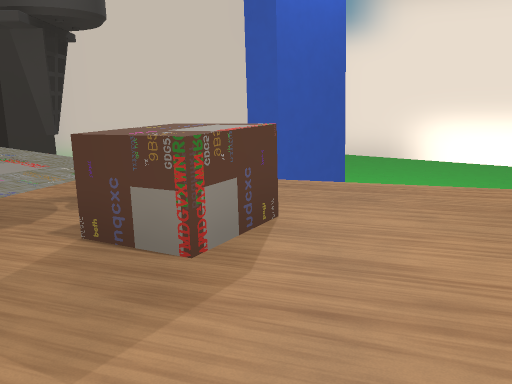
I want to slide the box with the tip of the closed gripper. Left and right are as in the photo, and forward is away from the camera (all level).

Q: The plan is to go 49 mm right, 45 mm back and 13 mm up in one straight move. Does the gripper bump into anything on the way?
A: No.
